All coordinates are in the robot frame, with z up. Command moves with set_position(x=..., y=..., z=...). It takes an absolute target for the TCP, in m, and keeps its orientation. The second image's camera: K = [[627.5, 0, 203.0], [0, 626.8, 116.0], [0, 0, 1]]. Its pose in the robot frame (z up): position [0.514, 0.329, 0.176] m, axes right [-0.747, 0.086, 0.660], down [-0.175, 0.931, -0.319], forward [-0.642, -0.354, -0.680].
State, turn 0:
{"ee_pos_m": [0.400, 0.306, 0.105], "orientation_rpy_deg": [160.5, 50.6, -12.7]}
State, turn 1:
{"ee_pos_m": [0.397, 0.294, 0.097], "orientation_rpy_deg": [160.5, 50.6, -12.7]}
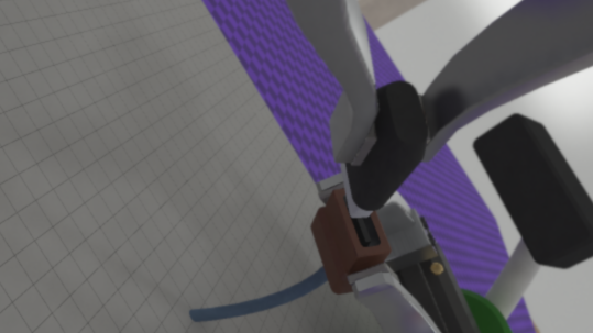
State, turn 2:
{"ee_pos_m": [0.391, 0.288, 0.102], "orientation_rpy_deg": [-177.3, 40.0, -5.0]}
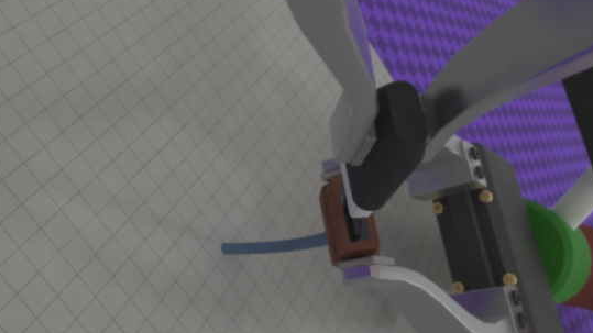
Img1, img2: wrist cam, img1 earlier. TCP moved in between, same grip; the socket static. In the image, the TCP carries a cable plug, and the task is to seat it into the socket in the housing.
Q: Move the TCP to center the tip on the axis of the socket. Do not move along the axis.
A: set_position(x=0.391, y=0.292, z=0.102)
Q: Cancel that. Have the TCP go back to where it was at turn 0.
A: set_position(x=0.400, y=0.306, z=0.105)
